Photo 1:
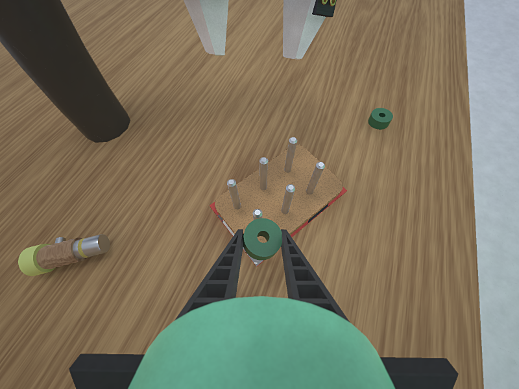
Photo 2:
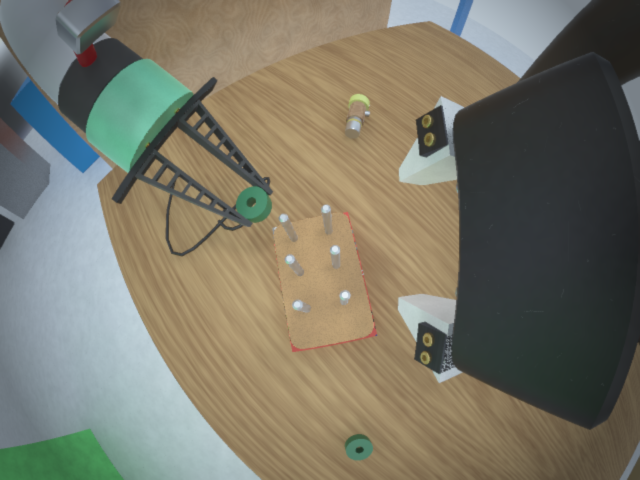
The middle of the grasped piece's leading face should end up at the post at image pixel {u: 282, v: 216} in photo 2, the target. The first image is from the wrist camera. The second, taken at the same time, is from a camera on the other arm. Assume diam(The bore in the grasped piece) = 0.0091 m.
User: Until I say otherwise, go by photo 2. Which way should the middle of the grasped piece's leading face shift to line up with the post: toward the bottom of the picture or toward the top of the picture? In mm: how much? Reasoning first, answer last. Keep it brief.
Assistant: Leading end at (256, 207), post at (282, 216)
Gap along the axis ≈ 2.5 mm
Pushed straight on, it lands at (257, 208)
Its miss has a component of 9.8 px toward the top of the picture
Scale that way ≈ 1.03 px/mm
Offset = 9.8 / 1.03 = 9.5 mm
So: down, 9.5 mm
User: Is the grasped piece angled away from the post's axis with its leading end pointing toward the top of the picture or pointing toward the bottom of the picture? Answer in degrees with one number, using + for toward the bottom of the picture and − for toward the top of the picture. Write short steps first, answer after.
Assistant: Leading end at (256, 207)
10 mm back along its center line: (252, 203)
If it were straight, that would be at (253, 202)
The difference has a component of 1.3 px toward the bottom of the picture
At about 1.05 px/mm, that's 1.3 / 1.05 = 1.2 mm
Its back end leans asin(1.2 / 10) = 7° that way, so its leading end points toward the top of the picture
So: -7
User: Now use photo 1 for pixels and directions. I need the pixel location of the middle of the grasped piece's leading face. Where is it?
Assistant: (260, 241)
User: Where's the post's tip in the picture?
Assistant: (257, 212)
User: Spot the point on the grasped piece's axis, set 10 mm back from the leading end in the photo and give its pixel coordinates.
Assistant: (262, 238)
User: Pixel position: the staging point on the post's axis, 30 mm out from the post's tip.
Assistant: (256, 197)
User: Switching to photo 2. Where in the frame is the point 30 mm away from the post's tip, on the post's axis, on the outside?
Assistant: (274, 201)
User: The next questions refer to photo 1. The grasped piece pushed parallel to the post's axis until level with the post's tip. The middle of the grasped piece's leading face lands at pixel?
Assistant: (260, 242)
